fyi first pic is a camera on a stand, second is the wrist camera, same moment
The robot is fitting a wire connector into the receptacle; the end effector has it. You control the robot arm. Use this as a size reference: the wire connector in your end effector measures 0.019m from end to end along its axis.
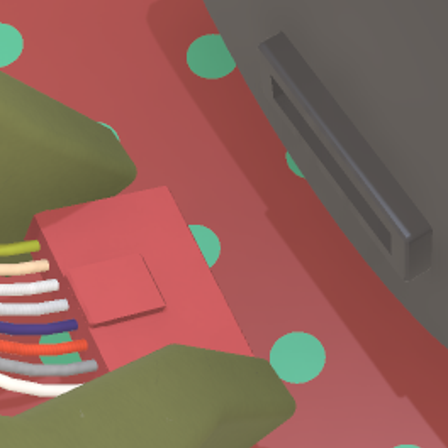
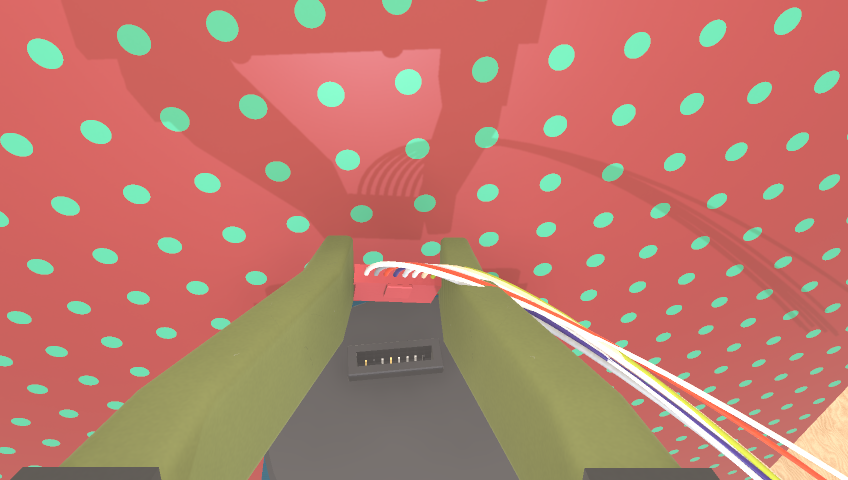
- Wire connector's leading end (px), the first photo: (205, 280)
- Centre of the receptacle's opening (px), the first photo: (330, 164)
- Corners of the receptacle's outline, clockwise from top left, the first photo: (270, 74), (391, 235), (391, 255), (273, 98)
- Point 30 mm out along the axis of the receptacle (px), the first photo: (126, 284)
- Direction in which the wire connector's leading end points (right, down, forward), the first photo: [0.79, -0.25, 0.57]
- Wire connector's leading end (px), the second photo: (392, 294)
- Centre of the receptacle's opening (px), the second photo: (394, 355)
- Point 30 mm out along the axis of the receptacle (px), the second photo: (394, 301)
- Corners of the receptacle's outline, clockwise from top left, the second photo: (356, 352), (431, 345), (434, 359), (356, 366)
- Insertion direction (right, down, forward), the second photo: [-0.03, 0.74, 0.67]
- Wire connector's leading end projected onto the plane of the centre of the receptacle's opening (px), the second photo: (392, 329)
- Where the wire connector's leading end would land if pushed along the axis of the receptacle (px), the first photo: (332, 205)
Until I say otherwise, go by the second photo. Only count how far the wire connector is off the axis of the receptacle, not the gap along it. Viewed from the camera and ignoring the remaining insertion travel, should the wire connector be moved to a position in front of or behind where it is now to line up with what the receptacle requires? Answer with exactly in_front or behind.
in_front
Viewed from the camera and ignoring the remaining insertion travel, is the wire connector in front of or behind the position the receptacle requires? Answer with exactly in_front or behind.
behind
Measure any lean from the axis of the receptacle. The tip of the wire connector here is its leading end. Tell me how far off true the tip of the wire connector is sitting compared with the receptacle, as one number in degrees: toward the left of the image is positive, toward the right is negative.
8°
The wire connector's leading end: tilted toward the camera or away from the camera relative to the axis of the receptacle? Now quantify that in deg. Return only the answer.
Away, 23°
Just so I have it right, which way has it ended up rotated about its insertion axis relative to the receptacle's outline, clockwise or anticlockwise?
Clockwise
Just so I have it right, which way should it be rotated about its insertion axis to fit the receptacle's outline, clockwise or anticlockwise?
Anticlockwise
